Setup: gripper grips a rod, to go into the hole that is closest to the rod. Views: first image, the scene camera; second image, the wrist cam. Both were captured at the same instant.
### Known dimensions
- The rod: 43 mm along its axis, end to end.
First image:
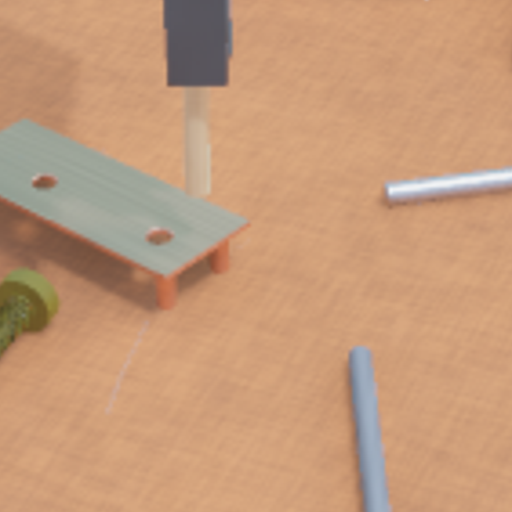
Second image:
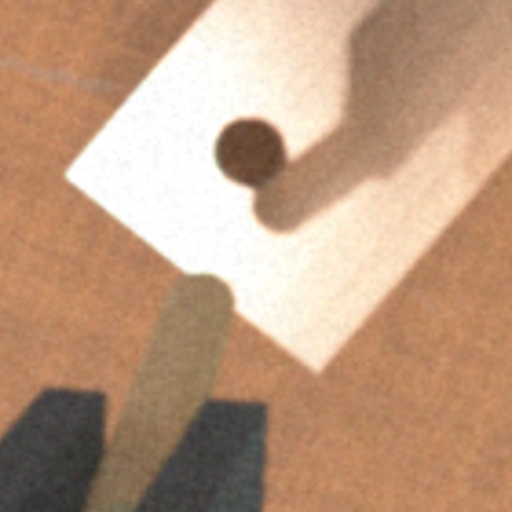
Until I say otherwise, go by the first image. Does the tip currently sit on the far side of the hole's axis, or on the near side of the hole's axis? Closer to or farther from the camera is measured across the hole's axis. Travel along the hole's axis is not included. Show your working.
The first image: tip at (197, 191), hole at (159, 236)
The second image: tip at (201, 302), hole at (249, 152)
Let g be the gap along the axis, d the offset away from the first image's camera, and s the offset to the right in the first image
s ≈ 9.7 mm
In the first image it looks 10.2 mm out along the axis: 0.83 g + 0.56 d - 0.01 s = 10.2
In the second image it looks 4.1 mm across the axis (right is positive): 0.8 d + 0.61 s = 4.1
Solving: g = 13.9 mm, d = -2.3 mm
=> Near side
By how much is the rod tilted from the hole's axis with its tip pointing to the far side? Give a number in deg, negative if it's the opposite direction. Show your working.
If it were straight, the rod would be seen about 57° from end-on
It's seen about 62° from end-on
Its rear end leans 62 - 57 = 5° to the far side, so its tip points to the near side
=> -5
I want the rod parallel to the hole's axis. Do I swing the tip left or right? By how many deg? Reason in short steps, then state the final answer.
Tip at (197, 191)
20 mm back along its center line: (196, 116)
If it were straight, that would be at (194, 120)
The difference has a component of 1.7 px right
At about 4.29 px/mm, that's 1.7 / 4.29 = 0.4 mm
Its rear end leans asin(0.4 / 20) = 1° that way, so its tip points left
=> 1° right
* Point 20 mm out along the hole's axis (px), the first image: (155, 166)
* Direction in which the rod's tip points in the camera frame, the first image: [0.04, 0.87, 0.50]
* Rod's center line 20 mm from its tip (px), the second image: (169, 397)
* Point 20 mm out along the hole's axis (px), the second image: (204, 217)
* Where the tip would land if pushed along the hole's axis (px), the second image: (233, 251)
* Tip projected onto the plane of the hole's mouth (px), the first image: (199, 239)
